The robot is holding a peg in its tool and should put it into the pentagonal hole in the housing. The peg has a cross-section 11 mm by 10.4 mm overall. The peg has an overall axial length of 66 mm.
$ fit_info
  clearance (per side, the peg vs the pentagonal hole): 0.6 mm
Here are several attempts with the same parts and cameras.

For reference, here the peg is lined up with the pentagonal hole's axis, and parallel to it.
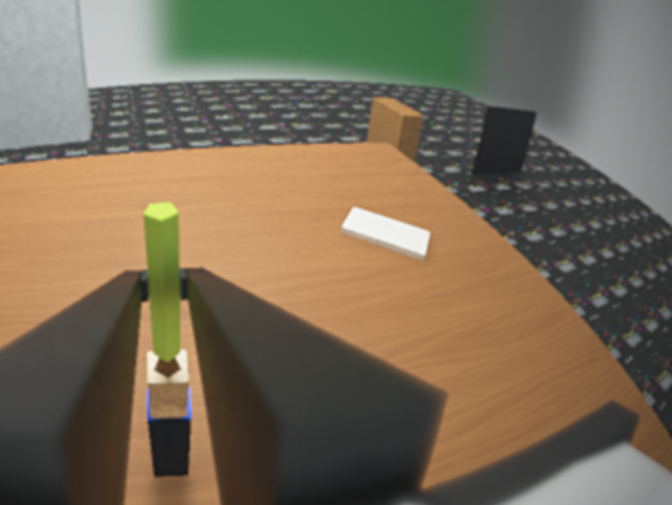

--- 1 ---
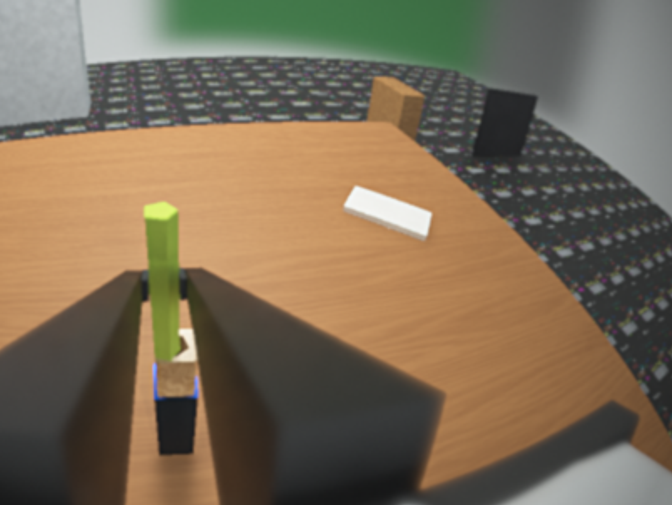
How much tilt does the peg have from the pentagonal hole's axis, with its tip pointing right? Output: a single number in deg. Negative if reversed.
0
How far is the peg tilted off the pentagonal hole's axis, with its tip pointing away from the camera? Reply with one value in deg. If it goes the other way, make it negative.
-3
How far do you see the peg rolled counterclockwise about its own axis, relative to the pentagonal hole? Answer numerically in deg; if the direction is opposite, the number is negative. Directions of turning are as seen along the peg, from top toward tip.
18
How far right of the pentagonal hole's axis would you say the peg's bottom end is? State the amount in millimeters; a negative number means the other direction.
-3.8
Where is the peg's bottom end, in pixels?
(165, 351)

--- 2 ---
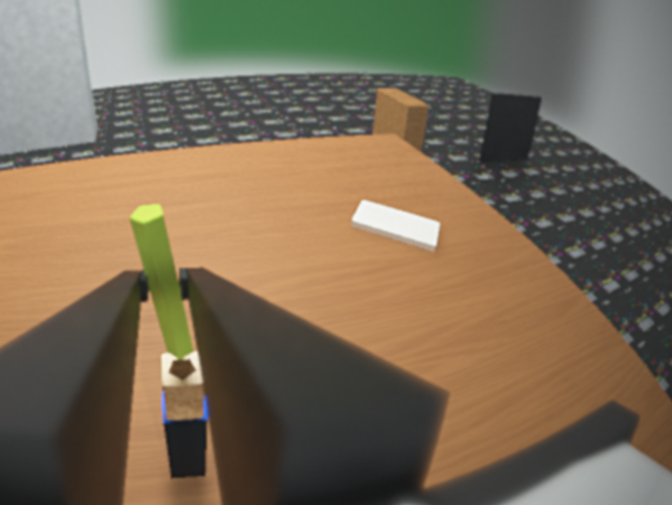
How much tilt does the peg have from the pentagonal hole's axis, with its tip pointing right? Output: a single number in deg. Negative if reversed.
7
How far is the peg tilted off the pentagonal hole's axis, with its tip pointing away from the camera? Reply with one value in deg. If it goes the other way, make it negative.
1
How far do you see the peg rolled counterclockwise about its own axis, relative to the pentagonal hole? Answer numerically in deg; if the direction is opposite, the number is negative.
-10
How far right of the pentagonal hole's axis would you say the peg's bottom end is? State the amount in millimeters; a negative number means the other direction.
0.2
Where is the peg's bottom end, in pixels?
(181, 349)
